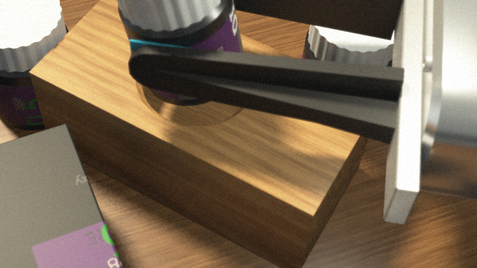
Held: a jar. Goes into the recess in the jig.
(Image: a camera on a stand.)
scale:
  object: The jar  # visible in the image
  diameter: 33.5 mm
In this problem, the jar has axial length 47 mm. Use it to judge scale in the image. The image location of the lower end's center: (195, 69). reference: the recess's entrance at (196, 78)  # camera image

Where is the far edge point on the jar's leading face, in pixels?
(195, 36)

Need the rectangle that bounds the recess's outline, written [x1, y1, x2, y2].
[142, 38, 249, 121]

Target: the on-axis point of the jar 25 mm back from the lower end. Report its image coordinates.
(179, 15)

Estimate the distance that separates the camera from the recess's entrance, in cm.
24.4 cm

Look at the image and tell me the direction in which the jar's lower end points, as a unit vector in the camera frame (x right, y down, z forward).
[0.15, 0.58, 0.80]

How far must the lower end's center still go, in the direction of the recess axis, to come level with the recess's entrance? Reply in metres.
0.003 m

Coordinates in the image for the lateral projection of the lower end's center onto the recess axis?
(196, 72)

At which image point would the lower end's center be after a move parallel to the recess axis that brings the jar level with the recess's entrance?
(195, 75)

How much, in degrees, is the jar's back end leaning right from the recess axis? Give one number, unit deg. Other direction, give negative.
-11

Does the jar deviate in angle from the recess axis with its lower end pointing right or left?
right

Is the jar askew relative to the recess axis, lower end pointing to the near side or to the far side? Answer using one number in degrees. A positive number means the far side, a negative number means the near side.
-1

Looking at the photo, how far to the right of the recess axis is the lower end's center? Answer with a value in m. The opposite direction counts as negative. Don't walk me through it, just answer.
0.000
